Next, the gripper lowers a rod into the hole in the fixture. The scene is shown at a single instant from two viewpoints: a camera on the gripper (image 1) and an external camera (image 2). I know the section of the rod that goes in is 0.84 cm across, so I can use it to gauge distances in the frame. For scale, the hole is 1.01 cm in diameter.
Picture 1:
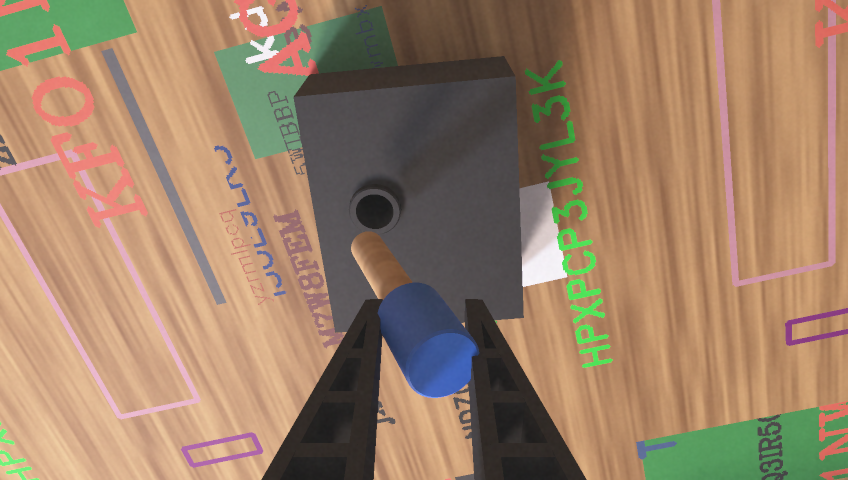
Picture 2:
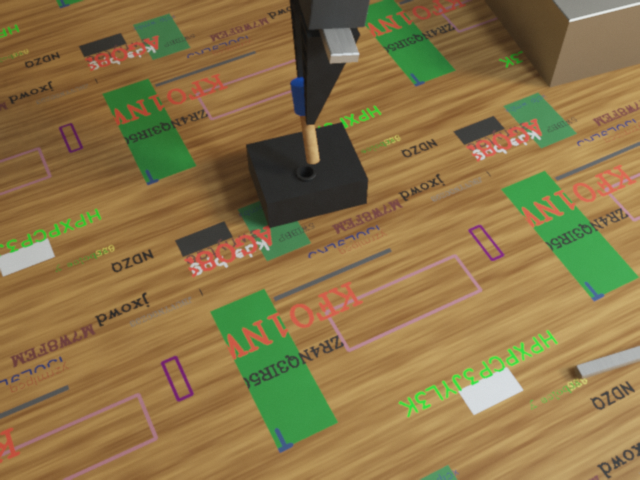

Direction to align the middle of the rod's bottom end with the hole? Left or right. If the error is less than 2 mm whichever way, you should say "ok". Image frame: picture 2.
left

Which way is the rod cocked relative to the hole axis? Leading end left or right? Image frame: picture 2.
right

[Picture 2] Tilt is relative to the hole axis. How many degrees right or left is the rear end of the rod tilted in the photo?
6° left.

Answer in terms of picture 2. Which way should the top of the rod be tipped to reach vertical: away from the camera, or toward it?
toward

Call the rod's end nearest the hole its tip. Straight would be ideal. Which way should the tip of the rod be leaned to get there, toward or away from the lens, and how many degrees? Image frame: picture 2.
Away from the lens, 18°
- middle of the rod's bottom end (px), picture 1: (367, 246)
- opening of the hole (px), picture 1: (374, 211)
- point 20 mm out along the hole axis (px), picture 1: (369, 244)
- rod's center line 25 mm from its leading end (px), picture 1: (394, 288)
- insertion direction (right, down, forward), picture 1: [0.00, -0.43, 0.90]
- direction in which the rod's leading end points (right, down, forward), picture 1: [-0.32, -0.37, 0.88]
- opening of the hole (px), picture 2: (306, 171)
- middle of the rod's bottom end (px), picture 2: (313, 160)
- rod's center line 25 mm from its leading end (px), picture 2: (308, 127)
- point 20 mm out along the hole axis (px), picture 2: (305, 151)
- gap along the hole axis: 12 mm
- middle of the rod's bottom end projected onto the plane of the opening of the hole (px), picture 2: (313, 172)
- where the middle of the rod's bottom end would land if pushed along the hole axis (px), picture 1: (370, 227)

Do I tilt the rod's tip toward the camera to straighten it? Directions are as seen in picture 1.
Yes.

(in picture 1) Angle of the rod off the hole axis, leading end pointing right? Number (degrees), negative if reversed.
-17

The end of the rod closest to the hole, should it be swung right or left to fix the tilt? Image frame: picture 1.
It should be swung right.
